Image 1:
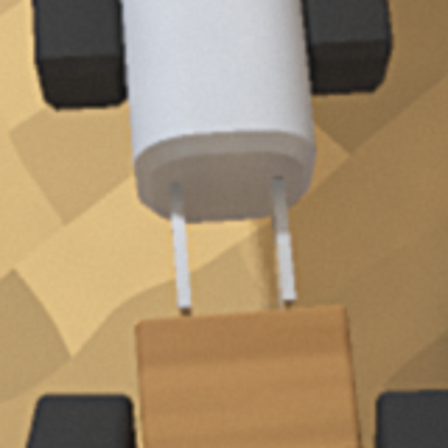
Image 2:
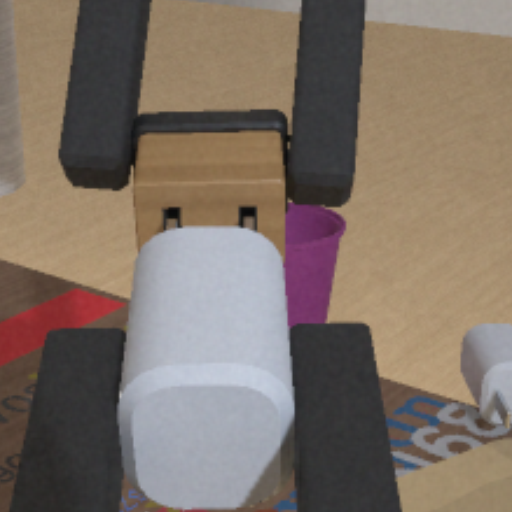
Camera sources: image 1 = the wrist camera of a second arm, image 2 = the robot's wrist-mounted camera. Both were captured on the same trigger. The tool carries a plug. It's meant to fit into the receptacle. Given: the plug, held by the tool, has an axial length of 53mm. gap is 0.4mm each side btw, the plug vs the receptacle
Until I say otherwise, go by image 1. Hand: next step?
It's lined up and straight, so slide it straight in.
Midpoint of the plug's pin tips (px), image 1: [237, 314]
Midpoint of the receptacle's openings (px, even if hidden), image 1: [239, 333]
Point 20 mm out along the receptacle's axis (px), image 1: [226, 183]
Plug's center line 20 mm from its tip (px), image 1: [224, 165]
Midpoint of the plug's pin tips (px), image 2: [210, 233]
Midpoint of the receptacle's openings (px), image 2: [210, 227]
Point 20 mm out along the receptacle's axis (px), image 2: [208, 295]
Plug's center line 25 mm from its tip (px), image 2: [209, 322]
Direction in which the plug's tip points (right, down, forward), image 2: [0.00, -0.59, 0.81]
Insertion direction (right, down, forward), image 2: [0.00, -0.59, 0.81]
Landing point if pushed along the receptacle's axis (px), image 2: [211, 225]
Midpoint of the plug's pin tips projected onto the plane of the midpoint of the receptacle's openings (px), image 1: [238, 332]
